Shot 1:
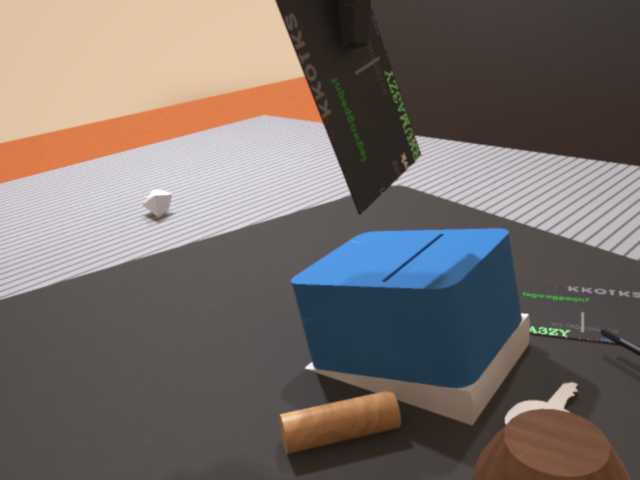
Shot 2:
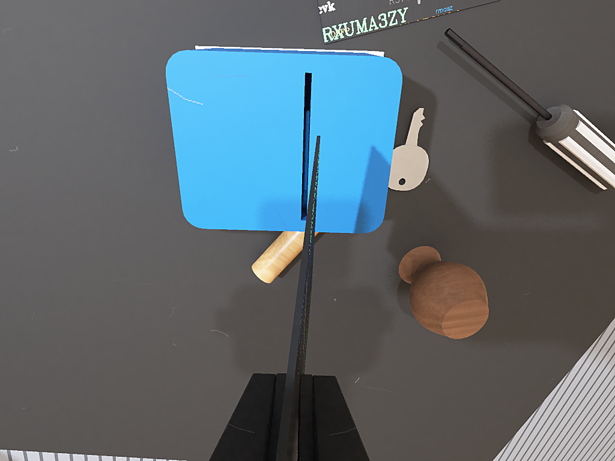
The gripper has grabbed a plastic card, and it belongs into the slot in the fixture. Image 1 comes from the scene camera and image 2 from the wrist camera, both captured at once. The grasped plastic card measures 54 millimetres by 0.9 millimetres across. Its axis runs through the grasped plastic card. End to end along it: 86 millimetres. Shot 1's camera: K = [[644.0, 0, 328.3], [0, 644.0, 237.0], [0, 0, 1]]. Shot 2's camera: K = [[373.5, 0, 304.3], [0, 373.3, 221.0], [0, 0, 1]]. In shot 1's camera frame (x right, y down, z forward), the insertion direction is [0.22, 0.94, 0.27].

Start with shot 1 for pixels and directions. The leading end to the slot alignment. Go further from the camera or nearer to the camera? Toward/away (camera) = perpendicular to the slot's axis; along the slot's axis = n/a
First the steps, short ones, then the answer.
Shot 1: leading end at (392, 183), slot at (415, 256)
Shot 2: leading end at (313, 221), slot at (305, 153)
Let g be the gap along the axis, d the offset away from shot 1's camera, and s the offset to the right in shot 1
s ≈ -3.2 mm
In shot 1 it looks 30.3 mm out along the axis: 0.95 g + 0.32 d = 30.3
In shot 2 it looks 20.0 mm out along the axis: 0.27 g - 0.83 d - 0.49 s = 20.0
Solving: g = 35.5 mm, d = -10.7 mm
=> Further
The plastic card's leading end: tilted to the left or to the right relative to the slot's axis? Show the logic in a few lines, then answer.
Leading end at (392, 183)
50 mm back along its center line: (349, 63)
If it were straight, that would be at (367, 57)
The difference has a component of 18.4 px to the left
At about 2.66 px/mm, that's 18.4 / 2.66 = 6.9 mm
Its rear end leans asin(6.9 / 50) = 8° that way, so its leading end points to the right
=> Right
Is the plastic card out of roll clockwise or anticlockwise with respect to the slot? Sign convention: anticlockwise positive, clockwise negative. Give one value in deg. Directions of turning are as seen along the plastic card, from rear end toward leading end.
0
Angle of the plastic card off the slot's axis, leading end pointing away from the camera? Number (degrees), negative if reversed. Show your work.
If it were straight, the plastic card would be seen about 78° from end-on
It's seen about 72° from end-on
Its rear end leans 78 - 72 = 6° nearer to the camera, so its leading end points further from the camera
=> +6
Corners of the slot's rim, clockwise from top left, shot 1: (380, 281), (440, 234), (444, 233), (385, 281)
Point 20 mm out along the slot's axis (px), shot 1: (406, 212)
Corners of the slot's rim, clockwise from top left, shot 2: (304, 72), (311, 73), (306, 220), (300, 220)
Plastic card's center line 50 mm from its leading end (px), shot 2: (299, 374)
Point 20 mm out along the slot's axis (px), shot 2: (305, 169)
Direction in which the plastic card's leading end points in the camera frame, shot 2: [0.08, -0.57, 0.82]
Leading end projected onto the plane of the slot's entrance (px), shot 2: (312, 180)
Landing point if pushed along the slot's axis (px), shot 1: (409, 265)
